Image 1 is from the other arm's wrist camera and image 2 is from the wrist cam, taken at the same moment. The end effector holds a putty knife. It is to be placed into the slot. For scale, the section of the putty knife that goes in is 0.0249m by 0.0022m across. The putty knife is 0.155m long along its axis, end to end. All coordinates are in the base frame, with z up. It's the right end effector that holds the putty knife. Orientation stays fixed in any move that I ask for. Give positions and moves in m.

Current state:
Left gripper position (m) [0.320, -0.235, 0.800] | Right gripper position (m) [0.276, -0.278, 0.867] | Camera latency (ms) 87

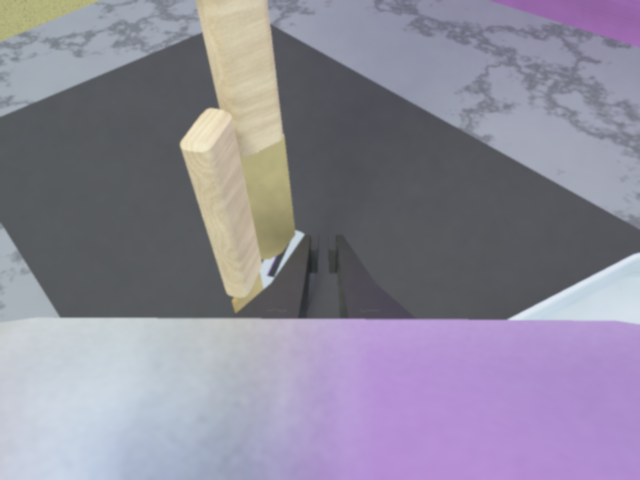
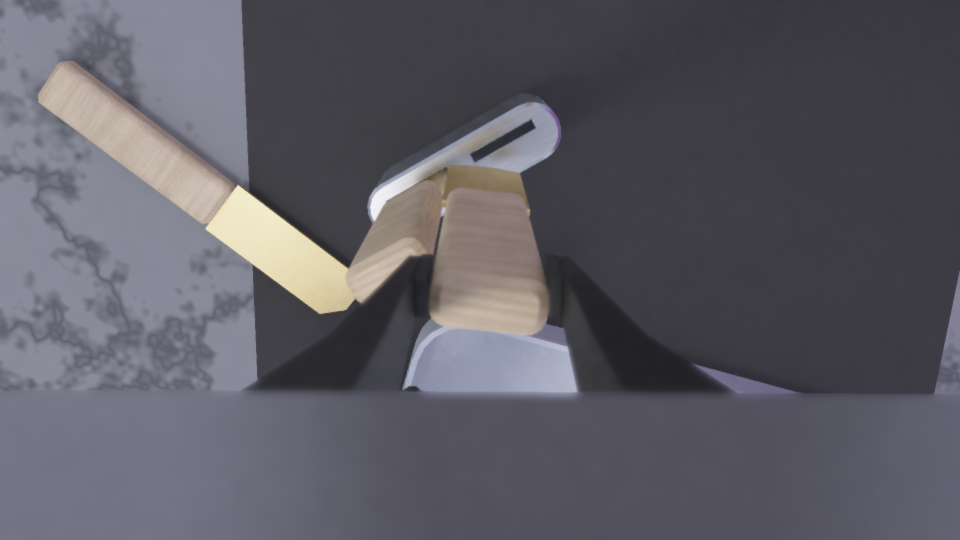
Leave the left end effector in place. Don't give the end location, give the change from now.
[0.000, 0.000, 0.000]
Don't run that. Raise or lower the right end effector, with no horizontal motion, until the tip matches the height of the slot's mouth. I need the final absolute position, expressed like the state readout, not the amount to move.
[0.276, -0.278, 0.852]
